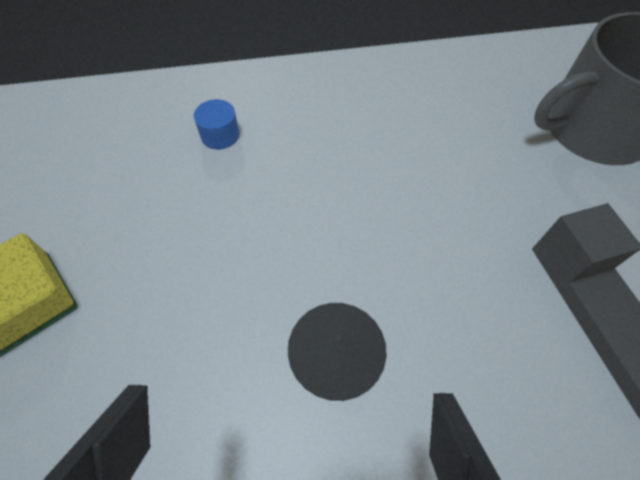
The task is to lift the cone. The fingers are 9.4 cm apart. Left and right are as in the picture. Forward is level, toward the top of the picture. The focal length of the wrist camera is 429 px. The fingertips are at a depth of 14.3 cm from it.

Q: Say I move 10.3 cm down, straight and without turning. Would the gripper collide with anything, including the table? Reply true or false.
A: false

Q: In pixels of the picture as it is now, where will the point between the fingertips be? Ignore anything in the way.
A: (300, 446)

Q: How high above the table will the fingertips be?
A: 1.9 cm

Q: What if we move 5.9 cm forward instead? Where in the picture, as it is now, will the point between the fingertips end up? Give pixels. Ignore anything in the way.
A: (295, 262)

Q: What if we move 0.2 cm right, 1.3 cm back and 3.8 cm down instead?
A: (299, 468)

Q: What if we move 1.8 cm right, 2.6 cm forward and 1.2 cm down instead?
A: (341, 351)

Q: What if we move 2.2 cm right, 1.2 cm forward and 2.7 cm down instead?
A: (348, 396)

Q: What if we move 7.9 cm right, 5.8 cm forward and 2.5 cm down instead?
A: (471, 290)

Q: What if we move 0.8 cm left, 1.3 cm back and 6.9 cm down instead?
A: (279, 470)
